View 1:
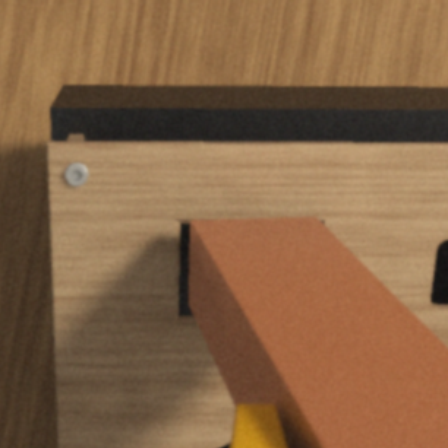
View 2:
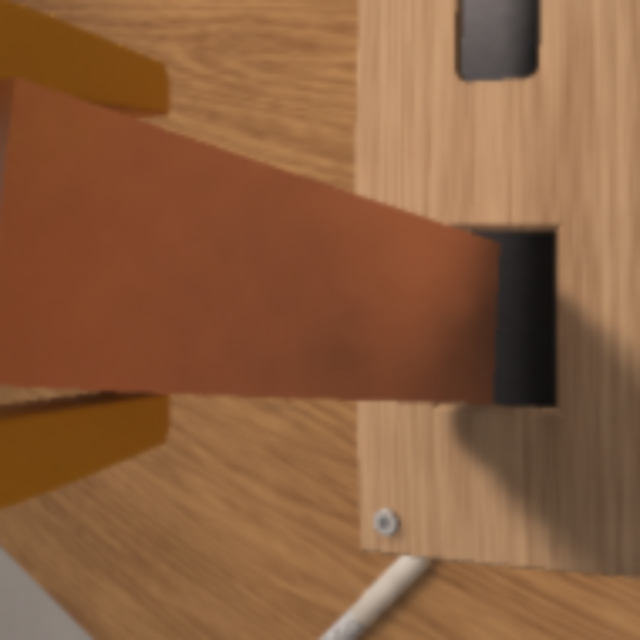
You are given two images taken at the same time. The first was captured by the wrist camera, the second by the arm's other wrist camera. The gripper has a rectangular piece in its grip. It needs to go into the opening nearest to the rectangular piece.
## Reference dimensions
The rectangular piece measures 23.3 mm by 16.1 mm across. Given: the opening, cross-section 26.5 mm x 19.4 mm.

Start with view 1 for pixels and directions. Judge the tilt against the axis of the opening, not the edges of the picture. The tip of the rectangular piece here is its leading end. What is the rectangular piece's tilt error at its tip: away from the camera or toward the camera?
The tip is off by 3.0° toward the camera.

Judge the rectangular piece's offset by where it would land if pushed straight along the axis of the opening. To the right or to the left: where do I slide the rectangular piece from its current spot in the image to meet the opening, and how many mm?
To the left, 1.4 mm

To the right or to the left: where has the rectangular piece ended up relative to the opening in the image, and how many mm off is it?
To the right, 1.4 mm

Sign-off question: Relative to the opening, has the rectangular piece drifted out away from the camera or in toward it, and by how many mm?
In toward the camera, 4.5 mm

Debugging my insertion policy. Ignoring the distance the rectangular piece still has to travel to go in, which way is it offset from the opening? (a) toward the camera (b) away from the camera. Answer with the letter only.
a

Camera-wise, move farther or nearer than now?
Farther

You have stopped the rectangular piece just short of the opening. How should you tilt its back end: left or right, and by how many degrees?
Left, 6.3°
